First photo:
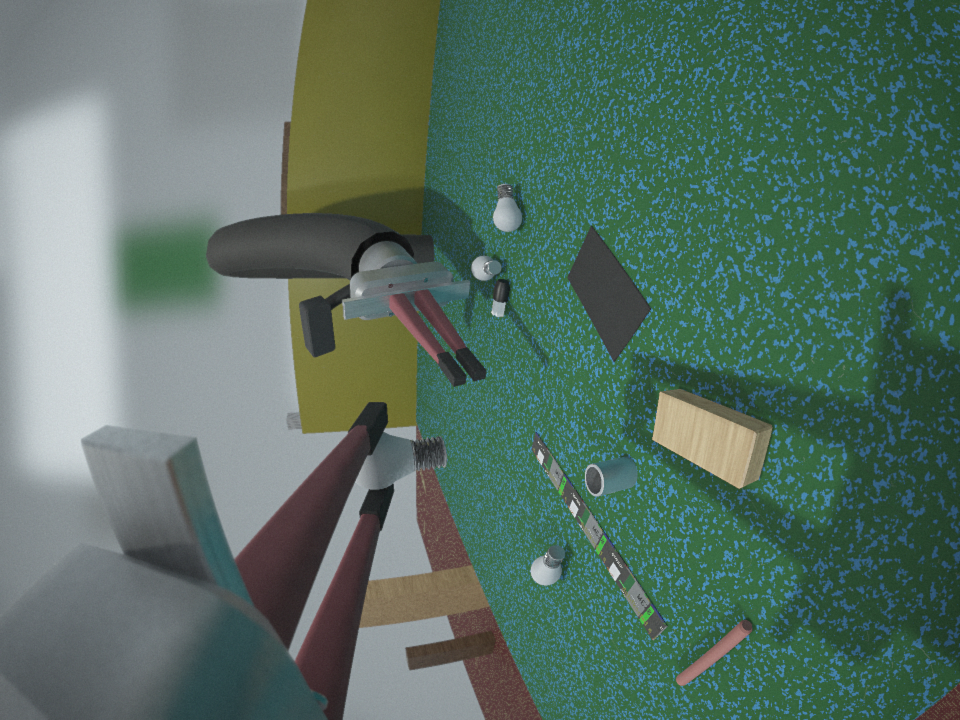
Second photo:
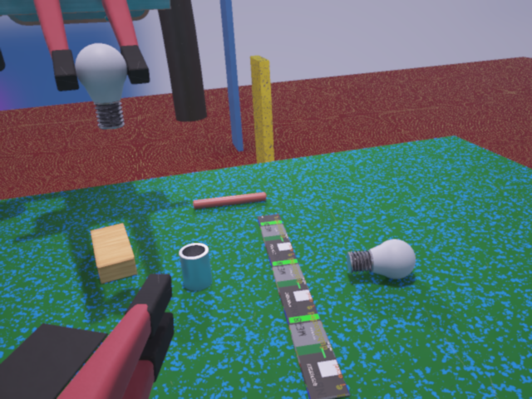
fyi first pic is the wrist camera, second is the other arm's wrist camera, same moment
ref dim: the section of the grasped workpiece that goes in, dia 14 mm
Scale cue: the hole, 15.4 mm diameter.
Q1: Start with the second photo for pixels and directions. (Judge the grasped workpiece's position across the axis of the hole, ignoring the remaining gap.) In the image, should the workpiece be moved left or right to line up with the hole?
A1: Right
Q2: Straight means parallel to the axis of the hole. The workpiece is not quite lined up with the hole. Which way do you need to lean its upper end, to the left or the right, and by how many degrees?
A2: To the left, 2°
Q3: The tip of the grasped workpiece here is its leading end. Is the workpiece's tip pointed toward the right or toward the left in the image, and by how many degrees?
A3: Toward the left, 2°
